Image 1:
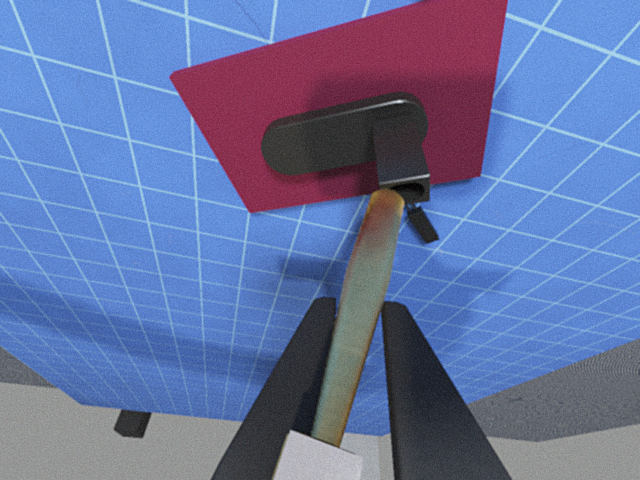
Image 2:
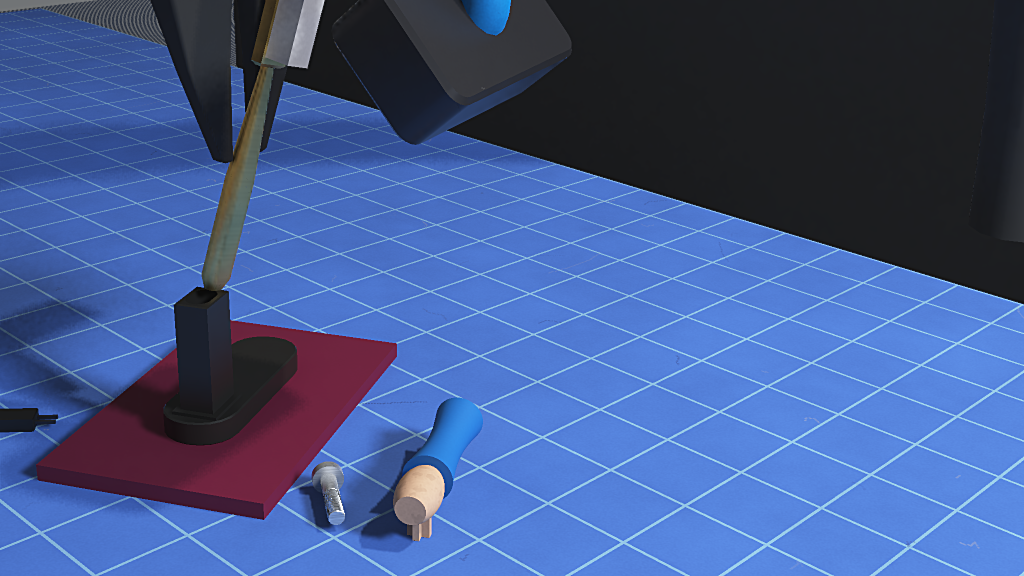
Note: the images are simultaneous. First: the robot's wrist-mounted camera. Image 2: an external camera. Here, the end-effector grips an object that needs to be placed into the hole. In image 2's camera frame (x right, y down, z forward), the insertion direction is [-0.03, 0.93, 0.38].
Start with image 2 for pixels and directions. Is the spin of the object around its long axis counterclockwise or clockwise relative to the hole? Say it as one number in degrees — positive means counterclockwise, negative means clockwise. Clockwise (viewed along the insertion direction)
-18

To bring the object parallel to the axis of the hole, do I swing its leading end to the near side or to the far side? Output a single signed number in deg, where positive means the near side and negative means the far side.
-5

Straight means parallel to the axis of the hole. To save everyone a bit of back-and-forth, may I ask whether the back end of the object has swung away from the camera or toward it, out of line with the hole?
Away

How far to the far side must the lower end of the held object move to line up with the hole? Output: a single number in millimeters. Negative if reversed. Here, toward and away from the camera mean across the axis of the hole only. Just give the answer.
-3.8

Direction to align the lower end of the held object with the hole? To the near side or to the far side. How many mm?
3.8 mm to the near side

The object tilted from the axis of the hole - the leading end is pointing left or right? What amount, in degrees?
16° left
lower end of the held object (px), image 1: (388, 194)
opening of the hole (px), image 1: (405, 193)
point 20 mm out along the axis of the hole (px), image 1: (414, 242)
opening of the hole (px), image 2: (201, 296)
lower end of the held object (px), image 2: (212, 288)
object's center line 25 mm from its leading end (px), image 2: (231, 212)
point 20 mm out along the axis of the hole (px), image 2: (197, 235)
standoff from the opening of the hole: 1.0 mm
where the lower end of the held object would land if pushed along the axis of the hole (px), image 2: (213, 291)
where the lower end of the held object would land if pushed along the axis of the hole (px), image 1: (388, 192)

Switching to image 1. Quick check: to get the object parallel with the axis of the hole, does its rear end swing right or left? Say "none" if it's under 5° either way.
right

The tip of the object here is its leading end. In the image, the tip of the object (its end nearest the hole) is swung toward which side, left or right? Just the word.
right

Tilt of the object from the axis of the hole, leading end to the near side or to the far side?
far side

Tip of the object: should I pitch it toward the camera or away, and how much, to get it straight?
Toward, 13°
